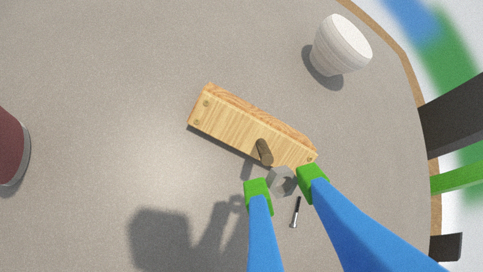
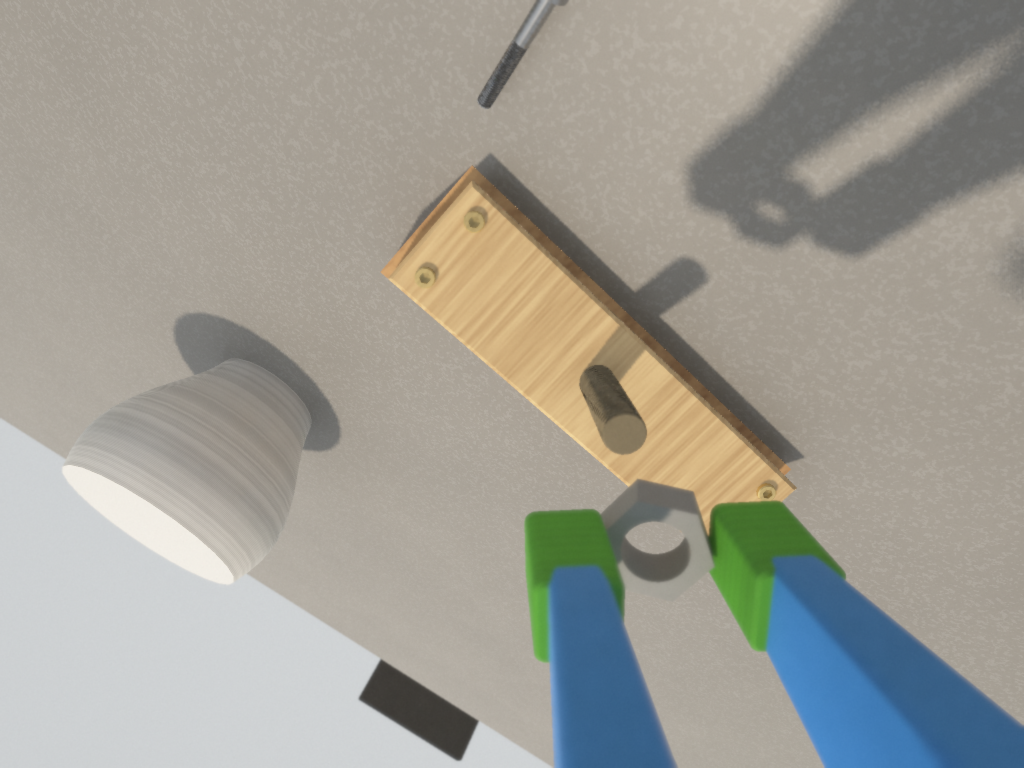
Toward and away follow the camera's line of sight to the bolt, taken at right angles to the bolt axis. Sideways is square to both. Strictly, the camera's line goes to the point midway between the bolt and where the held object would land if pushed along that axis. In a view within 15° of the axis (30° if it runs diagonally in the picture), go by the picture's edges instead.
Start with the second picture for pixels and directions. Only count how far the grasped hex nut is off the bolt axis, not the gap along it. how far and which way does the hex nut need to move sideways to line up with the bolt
2.3 mm right
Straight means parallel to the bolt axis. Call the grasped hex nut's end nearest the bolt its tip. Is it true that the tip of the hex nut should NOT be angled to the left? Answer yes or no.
no
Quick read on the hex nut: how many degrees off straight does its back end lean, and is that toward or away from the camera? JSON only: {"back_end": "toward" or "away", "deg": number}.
{"back_end": "toward", "deg": 6.5}
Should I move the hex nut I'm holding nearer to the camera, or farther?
I should move it nearer.
